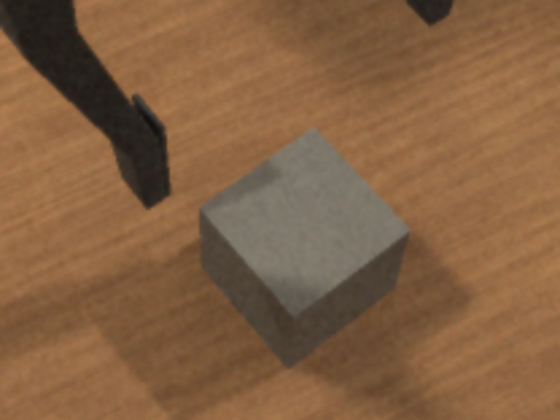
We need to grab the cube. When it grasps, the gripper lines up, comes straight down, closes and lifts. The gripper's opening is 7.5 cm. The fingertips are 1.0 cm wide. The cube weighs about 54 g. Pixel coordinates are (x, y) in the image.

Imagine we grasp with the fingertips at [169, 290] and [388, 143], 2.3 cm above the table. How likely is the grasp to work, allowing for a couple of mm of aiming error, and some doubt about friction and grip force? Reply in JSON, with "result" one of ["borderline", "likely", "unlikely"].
{"result": "likely"}
